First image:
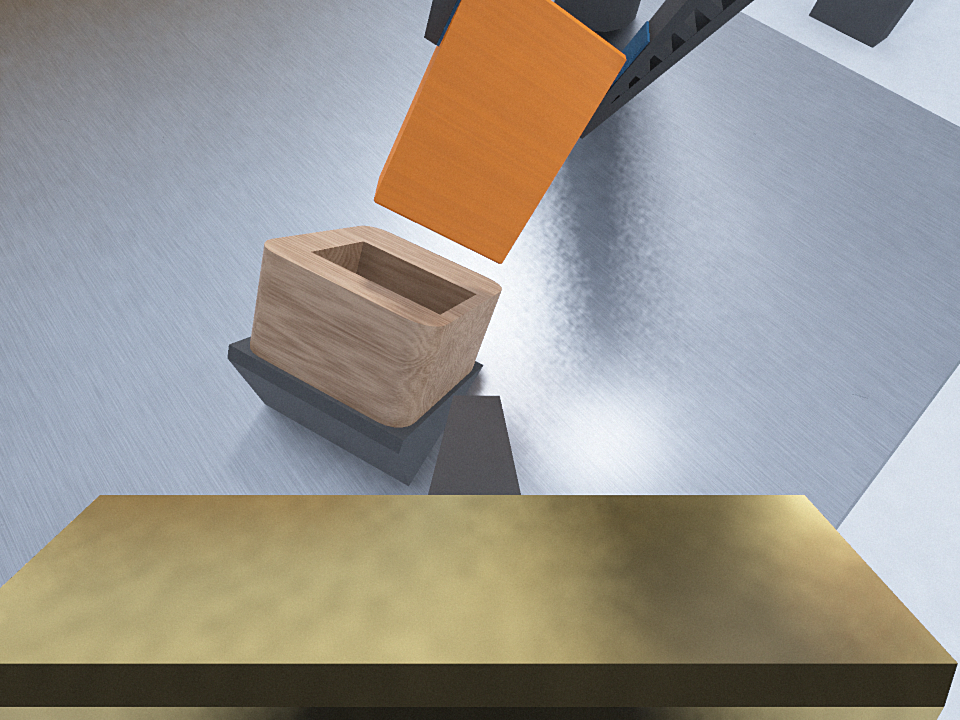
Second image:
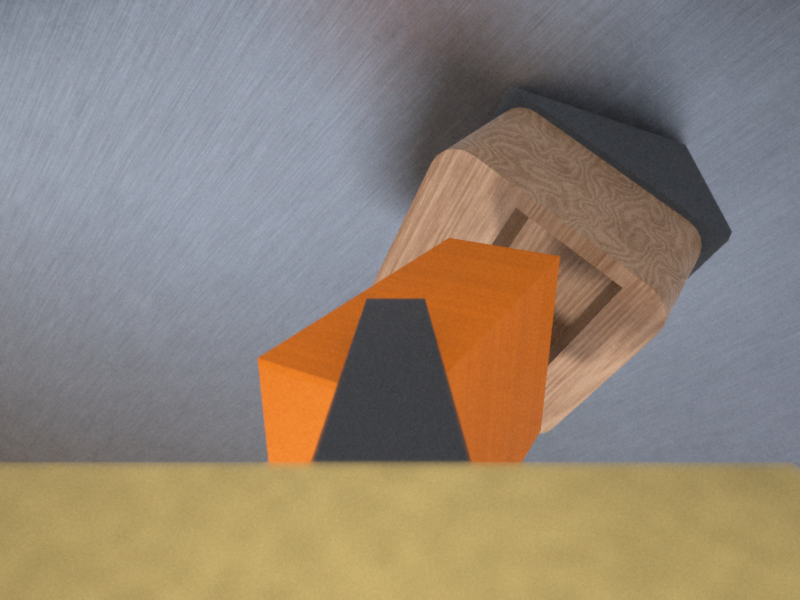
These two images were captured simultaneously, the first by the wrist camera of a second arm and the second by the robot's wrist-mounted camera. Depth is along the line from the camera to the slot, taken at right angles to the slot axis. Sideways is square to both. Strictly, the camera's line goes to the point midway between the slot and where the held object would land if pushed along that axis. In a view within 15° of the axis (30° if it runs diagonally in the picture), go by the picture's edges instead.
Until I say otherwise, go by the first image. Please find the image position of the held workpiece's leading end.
(438, 221)

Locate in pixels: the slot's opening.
(397, 274)

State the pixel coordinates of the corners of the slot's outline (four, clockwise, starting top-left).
(310, 251), (363, 241), (476, 294), (440, 314)

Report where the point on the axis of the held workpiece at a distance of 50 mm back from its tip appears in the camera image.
(504, 94)

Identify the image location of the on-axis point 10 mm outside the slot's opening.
(404, 251)

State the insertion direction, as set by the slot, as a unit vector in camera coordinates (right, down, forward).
[-0.32, 0.84, 0.43]

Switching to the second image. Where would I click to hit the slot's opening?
(518, 309)

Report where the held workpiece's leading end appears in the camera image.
(497, 334)

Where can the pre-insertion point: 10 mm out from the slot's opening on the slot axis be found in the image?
(505, 325)

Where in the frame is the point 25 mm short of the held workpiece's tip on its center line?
(459, 375)

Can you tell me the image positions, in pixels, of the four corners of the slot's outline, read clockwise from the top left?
(515, 207), (622, 287), (520, 394), (437, 326)

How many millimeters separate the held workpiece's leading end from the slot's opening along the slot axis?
26.9 mm

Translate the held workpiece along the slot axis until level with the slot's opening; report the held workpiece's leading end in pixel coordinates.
(536, 289)

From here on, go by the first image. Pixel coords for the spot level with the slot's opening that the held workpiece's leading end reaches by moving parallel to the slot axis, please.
(419, 284)

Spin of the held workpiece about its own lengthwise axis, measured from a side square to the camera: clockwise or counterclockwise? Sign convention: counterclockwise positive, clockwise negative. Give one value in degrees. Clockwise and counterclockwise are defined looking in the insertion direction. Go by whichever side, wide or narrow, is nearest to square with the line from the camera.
10.4

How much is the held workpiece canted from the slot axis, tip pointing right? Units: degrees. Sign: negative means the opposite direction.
-10.4

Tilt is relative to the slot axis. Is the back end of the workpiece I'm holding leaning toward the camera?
Yes.

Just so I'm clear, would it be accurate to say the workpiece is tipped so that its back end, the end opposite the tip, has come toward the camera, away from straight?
Yes

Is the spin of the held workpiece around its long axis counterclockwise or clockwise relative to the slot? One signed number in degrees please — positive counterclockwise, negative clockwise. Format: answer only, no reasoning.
30.2

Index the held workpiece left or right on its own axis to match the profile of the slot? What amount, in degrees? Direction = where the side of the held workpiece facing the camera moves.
left, 30.2 deg

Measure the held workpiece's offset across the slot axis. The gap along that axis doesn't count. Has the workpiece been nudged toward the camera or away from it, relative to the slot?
Toward it
